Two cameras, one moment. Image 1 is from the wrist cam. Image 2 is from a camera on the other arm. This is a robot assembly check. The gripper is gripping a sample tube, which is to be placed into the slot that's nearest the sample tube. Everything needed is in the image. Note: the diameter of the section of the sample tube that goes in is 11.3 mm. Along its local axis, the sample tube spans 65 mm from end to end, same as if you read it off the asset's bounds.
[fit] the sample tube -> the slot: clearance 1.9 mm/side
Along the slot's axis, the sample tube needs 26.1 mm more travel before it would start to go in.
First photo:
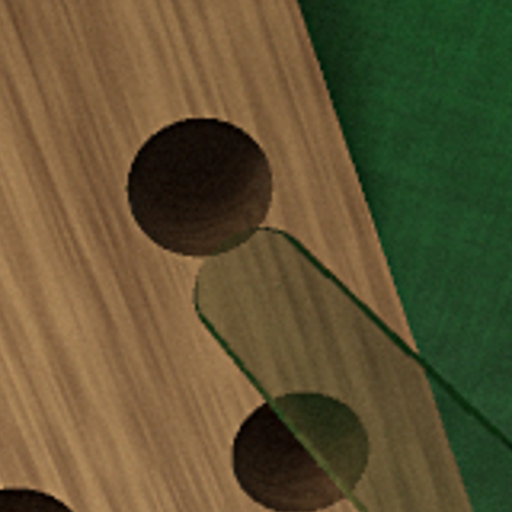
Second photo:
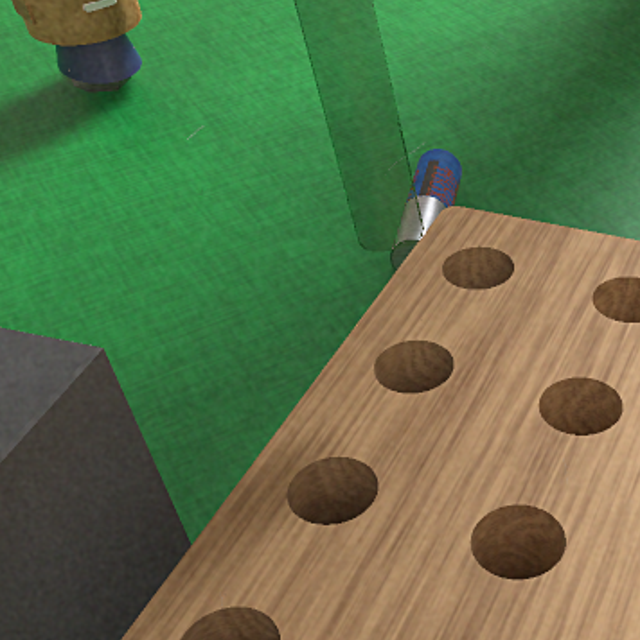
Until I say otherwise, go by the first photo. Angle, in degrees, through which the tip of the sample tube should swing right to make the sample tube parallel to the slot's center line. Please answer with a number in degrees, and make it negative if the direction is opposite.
+14

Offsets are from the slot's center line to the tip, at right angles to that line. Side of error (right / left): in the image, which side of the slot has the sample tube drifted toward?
Right

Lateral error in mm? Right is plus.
2.1 mm

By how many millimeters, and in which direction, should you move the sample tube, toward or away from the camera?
1.7 mm toward the camera

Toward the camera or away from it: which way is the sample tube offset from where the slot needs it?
Away

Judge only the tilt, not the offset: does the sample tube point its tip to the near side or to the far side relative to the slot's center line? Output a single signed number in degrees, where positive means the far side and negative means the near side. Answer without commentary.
-10

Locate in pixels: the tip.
[249, 281]

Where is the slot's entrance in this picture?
[200, 188]

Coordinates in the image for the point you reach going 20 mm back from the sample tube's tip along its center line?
[343, 382]

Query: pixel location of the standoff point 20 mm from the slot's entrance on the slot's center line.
[216, 249]

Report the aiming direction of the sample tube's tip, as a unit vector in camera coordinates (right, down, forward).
[-0.39, -0.17, 0.91]

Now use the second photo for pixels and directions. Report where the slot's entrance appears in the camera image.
[413, 366]

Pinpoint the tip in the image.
[392, 240]

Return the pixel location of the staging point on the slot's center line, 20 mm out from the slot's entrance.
[402, 278]

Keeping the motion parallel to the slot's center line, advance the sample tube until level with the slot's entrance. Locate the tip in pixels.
[408, 357]

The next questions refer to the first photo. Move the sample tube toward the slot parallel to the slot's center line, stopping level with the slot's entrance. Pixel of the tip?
[223, 197]
